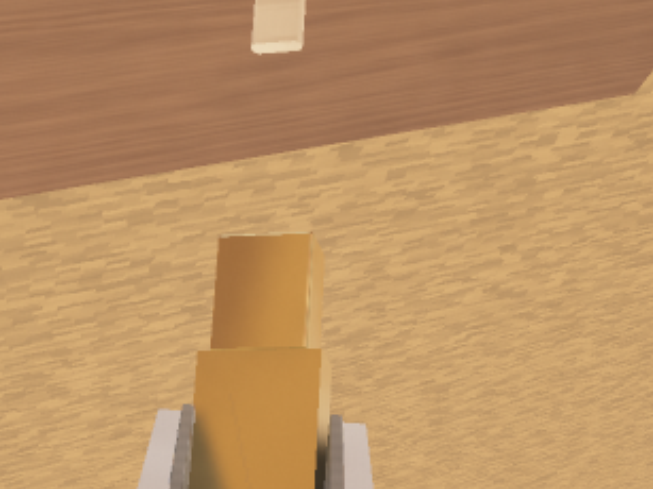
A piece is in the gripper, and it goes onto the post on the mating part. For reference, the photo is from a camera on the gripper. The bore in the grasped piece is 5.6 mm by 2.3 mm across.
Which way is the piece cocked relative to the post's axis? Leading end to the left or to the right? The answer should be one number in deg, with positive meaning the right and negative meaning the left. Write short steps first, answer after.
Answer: Leading end at [272, 245]
20 mm back along its center line: [260, 435]
If it were straight, that would be at [258, 434]
The difference has a component of 1.8 px to the right
At about 10.34 px/mm, that's 1.8 / 10.34 = 0.2 mm
Its back end leans asin(0.2 / 20) = 1° that way, so its leading end points to the left
So: -1

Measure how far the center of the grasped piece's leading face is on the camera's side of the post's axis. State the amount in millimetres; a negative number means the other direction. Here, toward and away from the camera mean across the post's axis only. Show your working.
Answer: Leading end at [272, 245], post at [276, 47]
Gap along the axis ≈ 19.1 mm
Pushed straight on, it lands at [284, 78]
Its miss has a component of 30.7 px further from the camera
Scale that way ≈ 5.17 px/mm
Offset = 30.7 / 5.17 = 5.9 mm
So: -5.9

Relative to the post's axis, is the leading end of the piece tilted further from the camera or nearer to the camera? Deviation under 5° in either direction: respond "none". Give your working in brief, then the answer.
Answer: If it were straight, the piece would be seen about 66° from end-on
It's seen about 67° from end-on
Its back end leans 67 - 66 = 1° further from the camera, so its leading end points nearer to the camera
So: none
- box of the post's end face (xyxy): [251, 40, 302, 53]
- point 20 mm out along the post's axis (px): [263, 227]
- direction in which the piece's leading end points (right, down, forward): [0.07, -0.96, 0.29]
